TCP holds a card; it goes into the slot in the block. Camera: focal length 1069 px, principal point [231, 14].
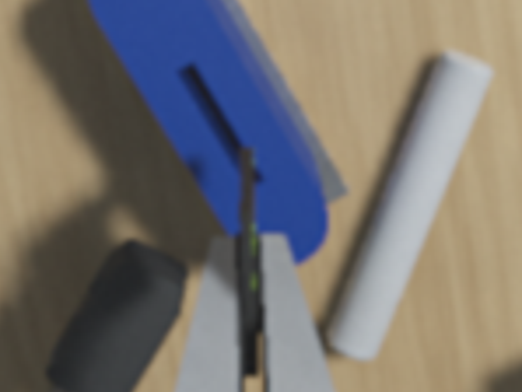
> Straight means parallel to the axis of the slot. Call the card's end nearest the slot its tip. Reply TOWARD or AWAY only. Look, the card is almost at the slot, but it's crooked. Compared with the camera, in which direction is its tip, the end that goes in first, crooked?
AWAY
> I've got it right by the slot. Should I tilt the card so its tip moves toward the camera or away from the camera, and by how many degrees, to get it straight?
Tip toward the camera, 3°
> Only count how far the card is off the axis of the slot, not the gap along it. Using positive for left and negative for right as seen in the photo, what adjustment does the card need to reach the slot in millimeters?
+4.5 mm
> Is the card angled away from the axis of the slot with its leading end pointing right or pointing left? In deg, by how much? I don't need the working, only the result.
right, 2°
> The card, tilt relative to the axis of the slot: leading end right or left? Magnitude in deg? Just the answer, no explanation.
right, 2°
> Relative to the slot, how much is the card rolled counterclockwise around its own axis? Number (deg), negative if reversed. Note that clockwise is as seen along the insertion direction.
-28
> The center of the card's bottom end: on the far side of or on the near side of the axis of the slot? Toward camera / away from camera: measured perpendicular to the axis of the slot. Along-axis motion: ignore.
far side
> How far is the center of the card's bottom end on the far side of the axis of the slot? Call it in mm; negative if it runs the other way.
10.9
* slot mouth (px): [220, 127]
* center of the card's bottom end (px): [249, 216]
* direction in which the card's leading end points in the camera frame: [0.02, -0.16, 0.99]
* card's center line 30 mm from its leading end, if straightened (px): [255, 300]
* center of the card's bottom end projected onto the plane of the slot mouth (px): [247, 184]
